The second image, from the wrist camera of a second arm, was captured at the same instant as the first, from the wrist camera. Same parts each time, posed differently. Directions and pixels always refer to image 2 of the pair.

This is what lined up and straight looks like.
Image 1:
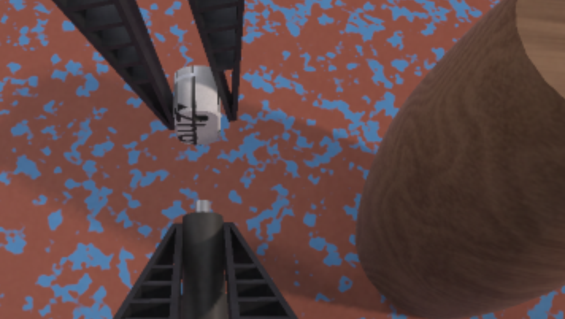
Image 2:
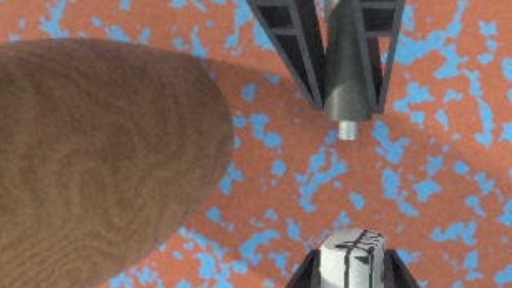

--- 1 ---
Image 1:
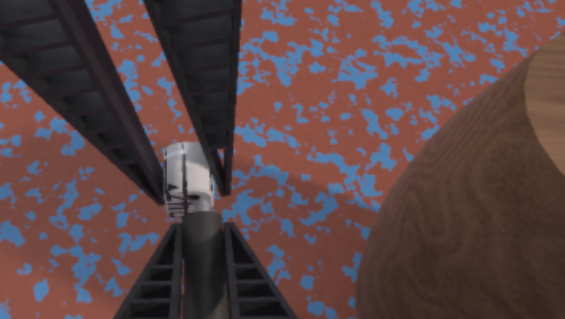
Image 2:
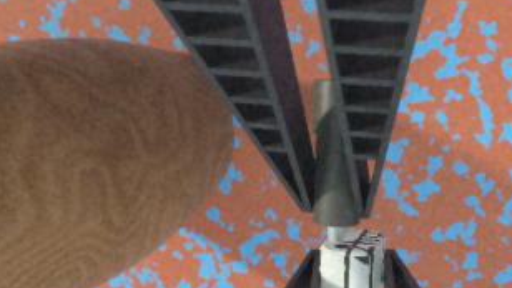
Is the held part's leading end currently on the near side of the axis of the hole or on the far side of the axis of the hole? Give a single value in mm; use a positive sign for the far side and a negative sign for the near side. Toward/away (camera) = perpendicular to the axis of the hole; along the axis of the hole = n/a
2

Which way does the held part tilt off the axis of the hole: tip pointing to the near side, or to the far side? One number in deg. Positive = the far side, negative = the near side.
0

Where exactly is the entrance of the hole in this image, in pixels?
(343, 246)

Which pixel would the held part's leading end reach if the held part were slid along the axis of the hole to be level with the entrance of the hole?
(335, 244)

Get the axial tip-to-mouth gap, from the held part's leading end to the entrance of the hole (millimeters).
1 mm

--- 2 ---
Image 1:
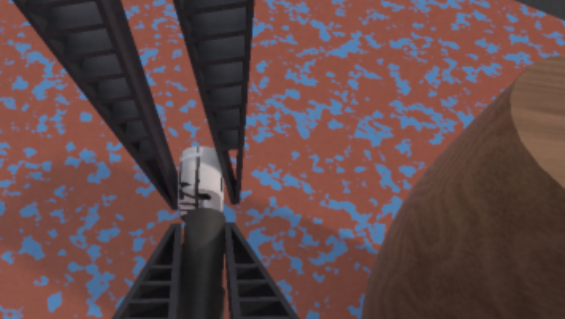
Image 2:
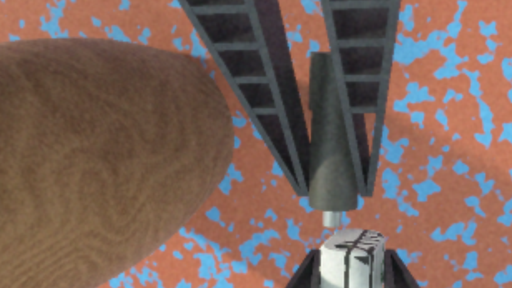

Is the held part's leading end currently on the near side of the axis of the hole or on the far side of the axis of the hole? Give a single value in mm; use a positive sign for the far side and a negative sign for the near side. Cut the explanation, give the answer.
-9

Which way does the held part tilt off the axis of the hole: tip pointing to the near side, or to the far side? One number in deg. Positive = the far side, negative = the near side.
2

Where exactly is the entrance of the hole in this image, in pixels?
(343, 246)

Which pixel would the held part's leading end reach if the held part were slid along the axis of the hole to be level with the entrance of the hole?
(331, 255)

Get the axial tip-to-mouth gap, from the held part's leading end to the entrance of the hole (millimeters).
8 mm

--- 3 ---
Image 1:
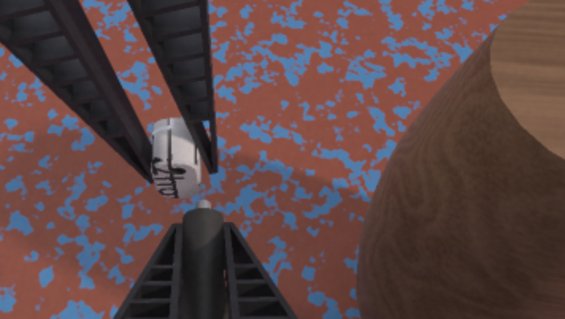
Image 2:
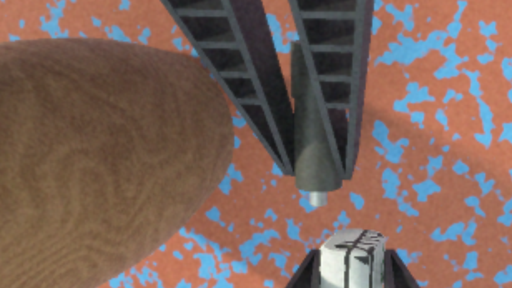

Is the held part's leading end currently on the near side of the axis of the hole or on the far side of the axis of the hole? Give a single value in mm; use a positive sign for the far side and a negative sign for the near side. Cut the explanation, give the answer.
3

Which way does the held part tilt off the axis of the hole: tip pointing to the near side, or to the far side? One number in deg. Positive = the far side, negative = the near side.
7

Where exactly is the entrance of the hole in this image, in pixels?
(343, 246)

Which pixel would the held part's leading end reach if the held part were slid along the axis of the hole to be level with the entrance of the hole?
(317, 242)

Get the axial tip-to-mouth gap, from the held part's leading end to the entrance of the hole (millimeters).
11 mm
